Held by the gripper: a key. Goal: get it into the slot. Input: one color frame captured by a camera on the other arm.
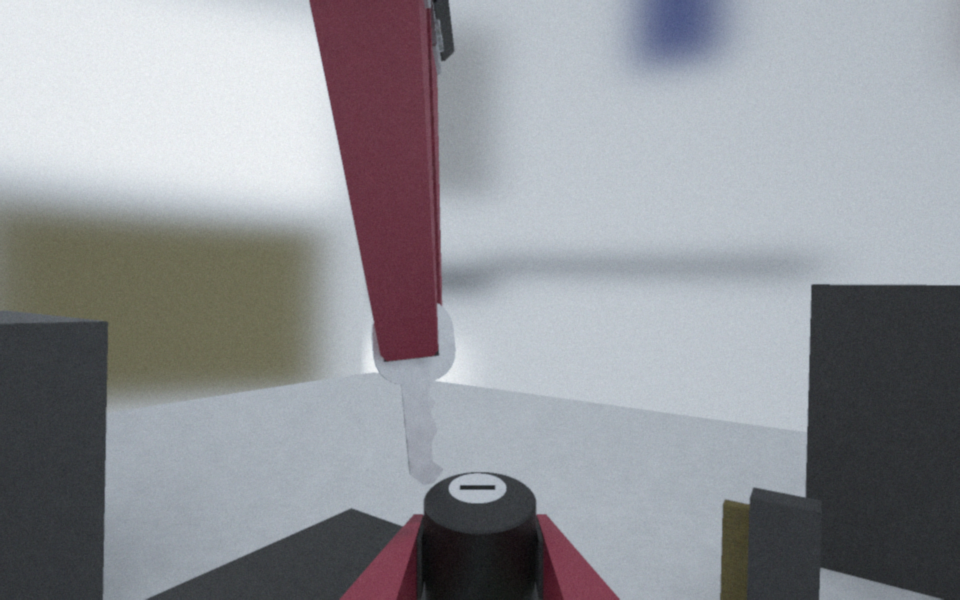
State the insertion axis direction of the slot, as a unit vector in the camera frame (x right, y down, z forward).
[0.00, 0.99, 0.15]
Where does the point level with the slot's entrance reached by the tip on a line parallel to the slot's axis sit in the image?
(428, 486)
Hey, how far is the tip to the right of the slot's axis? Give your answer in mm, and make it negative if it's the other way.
-12.9
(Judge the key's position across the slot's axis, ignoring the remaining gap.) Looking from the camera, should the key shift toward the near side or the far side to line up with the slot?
Near side
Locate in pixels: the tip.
(427, 483)
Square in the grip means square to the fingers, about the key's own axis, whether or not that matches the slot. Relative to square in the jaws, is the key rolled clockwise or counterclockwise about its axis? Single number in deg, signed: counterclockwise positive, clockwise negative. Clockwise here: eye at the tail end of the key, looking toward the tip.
19
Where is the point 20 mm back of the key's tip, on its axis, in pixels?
(420, 406)
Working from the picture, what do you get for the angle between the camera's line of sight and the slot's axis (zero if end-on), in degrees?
61
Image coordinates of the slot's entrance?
(477, 487)
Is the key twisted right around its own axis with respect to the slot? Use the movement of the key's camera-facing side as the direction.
Yes
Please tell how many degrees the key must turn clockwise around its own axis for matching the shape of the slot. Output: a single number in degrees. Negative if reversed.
19
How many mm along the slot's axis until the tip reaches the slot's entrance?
0.9 mm
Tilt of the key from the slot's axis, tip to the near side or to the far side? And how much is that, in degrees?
15 degrees to the near side
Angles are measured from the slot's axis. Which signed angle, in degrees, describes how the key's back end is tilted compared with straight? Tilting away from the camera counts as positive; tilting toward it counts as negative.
+15°
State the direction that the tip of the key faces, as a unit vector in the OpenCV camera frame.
[0.11, 0.99, -0.11]
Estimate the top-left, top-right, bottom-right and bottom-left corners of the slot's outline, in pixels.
(459, 485), (495, 485), (495, 490), (459, 490)
